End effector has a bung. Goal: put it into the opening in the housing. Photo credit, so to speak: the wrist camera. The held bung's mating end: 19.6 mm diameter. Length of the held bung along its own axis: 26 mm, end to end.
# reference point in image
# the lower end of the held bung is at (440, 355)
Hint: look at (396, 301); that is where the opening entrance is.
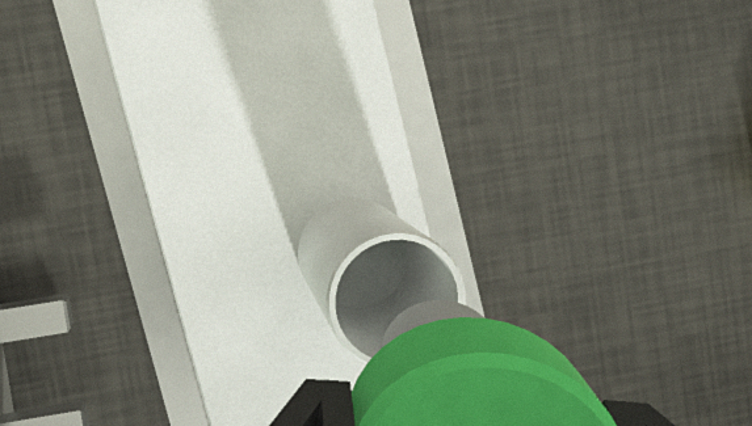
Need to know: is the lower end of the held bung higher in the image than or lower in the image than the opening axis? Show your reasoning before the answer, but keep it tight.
Leading end at (440, 355), opening at (396, 301)
Gap along the axis ≈ 13.9 mm
Pushed straight in, it lands at (407, 318)
Its miss has a component of 18.0 px toward the bottom of the picture
Scale that way ≈ 6.11 px/mm
Offset = 18.0 / 6.11 = 2.9 mm
Answer: lower
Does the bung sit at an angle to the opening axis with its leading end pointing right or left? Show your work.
Leading end at (440, 355)
10 mm back along its center line: (455, 395)
If it were straight, that would be at (470, 389)
The difference has a component of 14.6 px left
At about 7.88 px/mm, that's 14.6 / 7.88 = 1.9 mm
Its back end leans asin(1.9 / 10) = 11° that way, so its leading end points right
Answer: right
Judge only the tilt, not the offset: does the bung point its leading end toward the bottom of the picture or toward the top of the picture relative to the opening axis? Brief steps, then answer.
Leading end at (440, 355)
10 mm back along its center line: (455, 395)
If it were straight, that would be at (470, 389)
The difference has a component of 6.8 px toward the bottom of the picture
At about 7.86 px/mm, that's 6.8 / 7.86 = 0.9 mm
Its back end leans asin(0.9 / 10) = 5° that way, so its leading end points toward the top of the picture
Answer: up
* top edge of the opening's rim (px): (397, 239)
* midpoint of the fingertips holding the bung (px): (463, 414)
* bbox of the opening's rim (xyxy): [335, 239, 457, 361]
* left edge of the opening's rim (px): (335, 302)
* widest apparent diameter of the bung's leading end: 120 px
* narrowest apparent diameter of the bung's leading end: 109 px
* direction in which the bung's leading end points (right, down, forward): [0.12, -0.14, 0.98]
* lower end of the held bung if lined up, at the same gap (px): (427, 334)
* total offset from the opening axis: 3.5 mm
